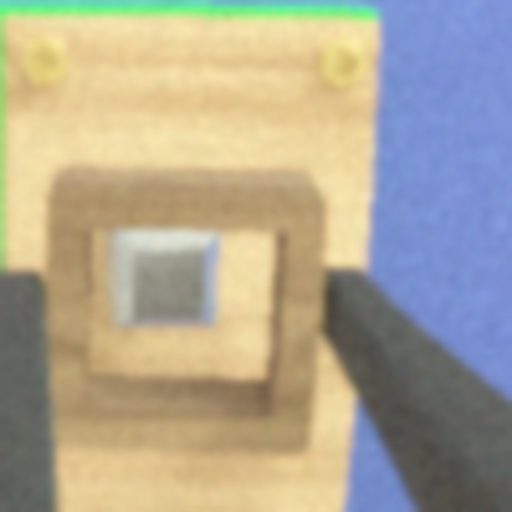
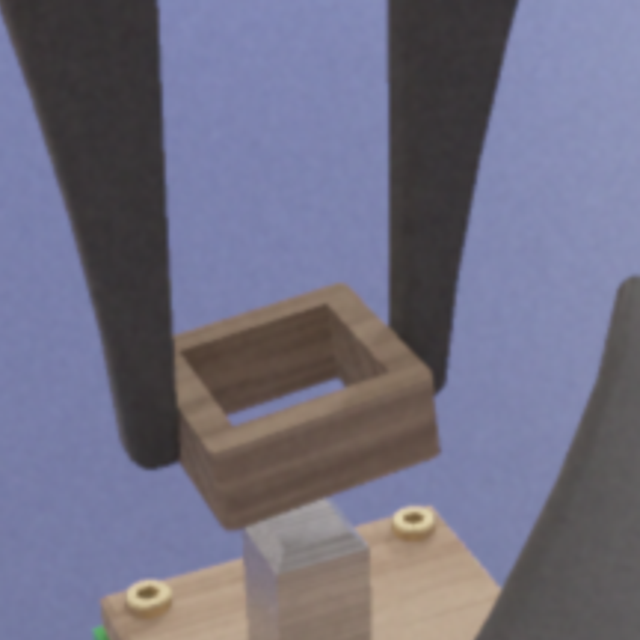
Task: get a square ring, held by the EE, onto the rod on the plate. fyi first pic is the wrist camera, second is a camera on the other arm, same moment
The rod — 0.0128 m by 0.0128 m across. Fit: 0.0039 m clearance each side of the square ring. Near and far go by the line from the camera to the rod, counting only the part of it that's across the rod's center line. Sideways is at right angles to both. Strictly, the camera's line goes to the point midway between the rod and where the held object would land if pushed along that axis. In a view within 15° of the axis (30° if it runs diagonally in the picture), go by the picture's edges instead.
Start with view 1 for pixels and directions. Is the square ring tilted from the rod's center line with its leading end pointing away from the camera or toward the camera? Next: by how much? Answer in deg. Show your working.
Leading end at [181, 292]
10 mm back along its center line: [183, 320]
If it were straight, that would be at [192, 321]
The difference has a component of 3.7 px toward the camera
At about 8.82 px/mm, that's 3.7 / 8.82 = 0.4 mm
Its tail end leans asin(0.4 / 10) = 2° that way, so its leading end points away from the camera
Answer: 2° away
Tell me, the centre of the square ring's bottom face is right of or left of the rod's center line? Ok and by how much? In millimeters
1.1 mm right
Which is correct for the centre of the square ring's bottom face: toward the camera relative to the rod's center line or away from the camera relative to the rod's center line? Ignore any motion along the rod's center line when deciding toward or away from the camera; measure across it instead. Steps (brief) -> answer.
View 1: leading end at [181, 292], rod at [168, 284]
View 2: leading end at [294, 439], rod at [304, 522]
Let g be the gap along the axis, d the offset away from view 1's camera, and s the offset to the right in view 1
s ≈ 1.1 mm
In view 1 it looks 1.3 mm out along the axis: 0.32 g + 0.95 d - 0.01 s = 1.3
In view 2 it looks 10.5 mm out along the axis: 0.83 g - 0.41 d + 0.37 s = 10.5
Solving: g = 11.0 mm, d = -2.3 mm
Answer: Toward
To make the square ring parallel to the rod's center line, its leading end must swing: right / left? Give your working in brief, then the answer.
Leading end at [181, 292]
10 mm back along its center line: [183, 320]
If it were straight, that would be at [192, 321]
The difference has a component of 8.9 px left
At about 9.44 px/mm, that's 8.9 / 9.44 = 0.9 mm
Its tail end leans asin(0.9 / 10) = 5° that way, so its leading end points right
Answer: Left
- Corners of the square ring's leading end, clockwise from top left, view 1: [54, 163], [315, 169], [299, 413], [52, 406]
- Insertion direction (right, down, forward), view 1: [0.01, -0.25, 0.97]
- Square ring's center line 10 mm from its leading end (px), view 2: [284, 373]
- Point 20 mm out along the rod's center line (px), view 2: [299, 387]
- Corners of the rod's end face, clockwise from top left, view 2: [260, 514], [323, 497], [349, 531], [285, 549]
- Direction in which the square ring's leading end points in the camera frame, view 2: [0.08, 0.89, 0.45]
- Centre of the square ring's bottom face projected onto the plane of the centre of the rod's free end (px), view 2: [297, 512]
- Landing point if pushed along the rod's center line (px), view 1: [170, 264]
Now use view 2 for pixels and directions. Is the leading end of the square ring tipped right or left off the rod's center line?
Right
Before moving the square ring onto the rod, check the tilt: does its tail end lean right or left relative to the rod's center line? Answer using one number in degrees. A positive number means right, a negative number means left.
-6
